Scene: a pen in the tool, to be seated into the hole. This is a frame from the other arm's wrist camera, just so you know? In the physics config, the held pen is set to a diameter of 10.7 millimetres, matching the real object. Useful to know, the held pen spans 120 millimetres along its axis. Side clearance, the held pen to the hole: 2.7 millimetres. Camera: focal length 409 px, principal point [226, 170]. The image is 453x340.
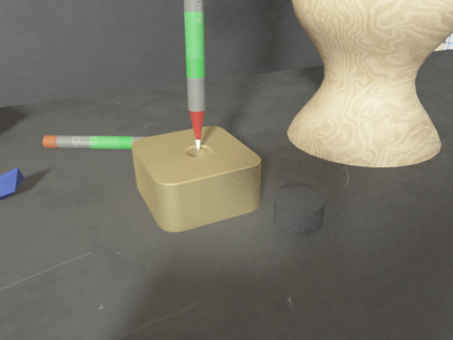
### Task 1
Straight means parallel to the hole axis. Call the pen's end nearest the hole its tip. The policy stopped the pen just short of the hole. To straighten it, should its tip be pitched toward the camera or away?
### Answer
Its tip should be pitched away from the camera.

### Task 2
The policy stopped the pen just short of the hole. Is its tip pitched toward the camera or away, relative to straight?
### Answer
Its tip is pitched toward the camera.

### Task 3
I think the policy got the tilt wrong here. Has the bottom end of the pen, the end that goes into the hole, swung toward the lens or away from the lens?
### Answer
toward

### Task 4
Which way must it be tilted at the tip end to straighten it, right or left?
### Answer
right

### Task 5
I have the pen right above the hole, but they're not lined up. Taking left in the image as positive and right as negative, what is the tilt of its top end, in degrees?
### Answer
-2°
